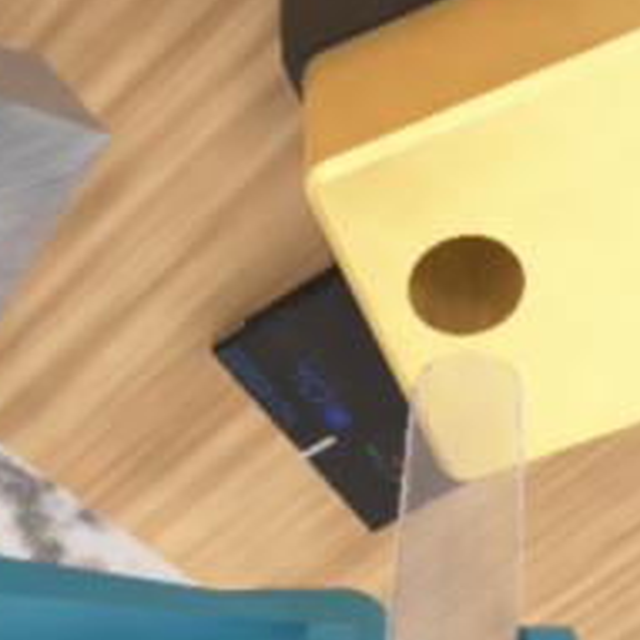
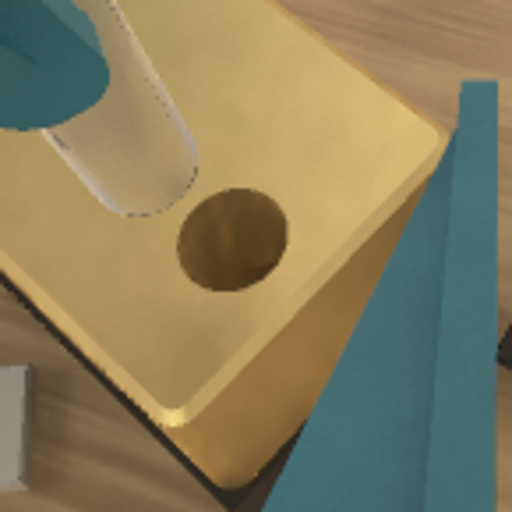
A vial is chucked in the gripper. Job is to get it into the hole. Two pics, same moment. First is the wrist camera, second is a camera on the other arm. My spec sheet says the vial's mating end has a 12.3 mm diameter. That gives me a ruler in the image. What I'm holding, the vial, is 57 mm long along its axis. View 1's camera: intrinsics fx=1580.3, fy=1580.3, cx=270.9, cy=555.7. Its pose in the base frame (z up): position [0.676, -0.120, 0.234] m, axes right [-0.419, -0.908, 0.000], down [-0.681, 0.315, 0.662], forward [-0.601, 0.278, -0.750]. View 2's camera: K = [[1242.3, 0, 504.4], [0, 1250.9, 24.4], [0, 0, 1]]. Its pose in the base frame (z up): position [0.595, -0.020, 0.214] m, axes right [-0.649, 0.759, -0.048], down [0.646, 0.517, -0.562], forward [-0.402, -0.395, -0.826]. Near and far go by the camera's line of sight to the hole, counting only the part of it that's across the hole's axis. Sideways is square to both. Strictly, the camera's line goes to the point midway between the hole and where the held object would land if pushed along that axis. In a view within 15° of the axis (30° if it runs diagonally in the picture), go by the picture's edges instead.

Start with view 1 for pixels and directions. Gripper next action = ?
Tilt the vial's tail end 7° right, pivoting on its tip. Move the vial 2 mm right and 5 mm away from the camera. Then slide it straight in.
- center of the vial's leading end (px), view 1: [468, 392]
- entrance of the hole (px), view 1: [466, 286]
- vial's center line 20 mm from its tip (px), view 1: [461, 507]
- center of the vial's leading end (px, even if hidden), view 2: [145, 167]
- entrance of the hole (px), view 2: [232, 239]
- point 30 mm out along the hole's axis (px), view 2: [172, 127]
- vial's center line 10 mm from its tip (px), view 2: [121, 132]
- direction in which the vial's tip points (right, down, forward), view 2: [0.00, 0.46, 0.89]
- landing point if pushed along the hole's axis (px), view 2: [208, 270]
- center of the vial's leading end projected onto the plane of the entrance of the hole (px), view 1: [446, 256]
